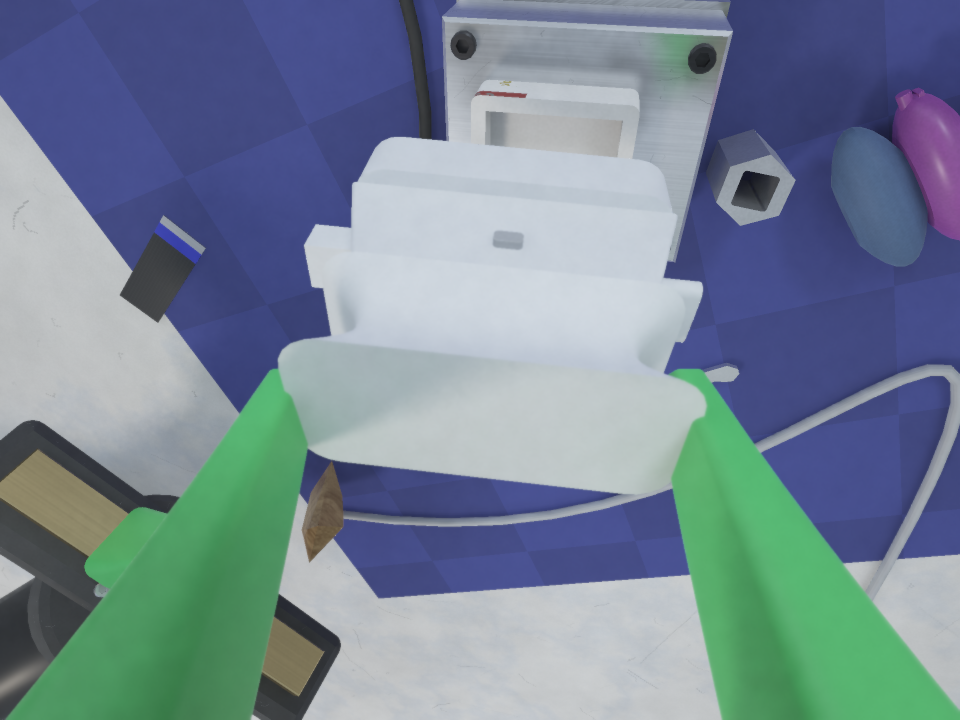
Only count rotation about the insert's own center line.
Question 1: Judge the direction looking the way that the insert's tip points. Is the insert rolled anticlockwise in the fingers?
no
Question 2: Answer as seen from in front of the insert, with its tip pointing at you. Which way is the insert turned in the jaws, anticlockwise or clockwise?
anticlockwise
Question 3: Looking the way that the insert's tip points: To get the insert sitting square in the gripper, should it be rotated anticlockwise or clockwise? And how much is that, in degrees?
anticlockwise, 3°
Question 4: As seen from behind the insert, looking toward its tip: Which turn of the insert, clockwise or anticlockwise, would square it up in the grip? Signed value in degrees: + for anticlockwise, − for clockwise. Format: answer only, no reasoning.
3
